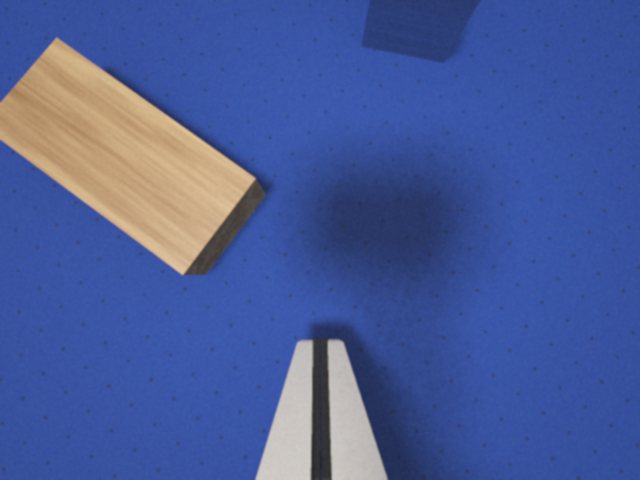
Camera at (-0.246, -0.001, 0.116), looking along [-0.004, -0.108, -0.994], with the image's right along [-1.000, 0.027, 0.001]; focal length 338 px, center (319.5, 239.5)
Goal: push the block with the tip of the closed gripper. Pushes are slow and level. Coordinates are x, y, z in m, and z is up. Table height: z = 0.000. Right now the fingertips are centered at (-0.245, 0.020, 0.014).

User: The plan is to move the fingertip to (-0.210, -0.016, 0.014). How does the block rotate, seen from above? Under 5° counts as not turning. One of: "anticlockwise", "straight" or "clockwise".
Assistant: straight
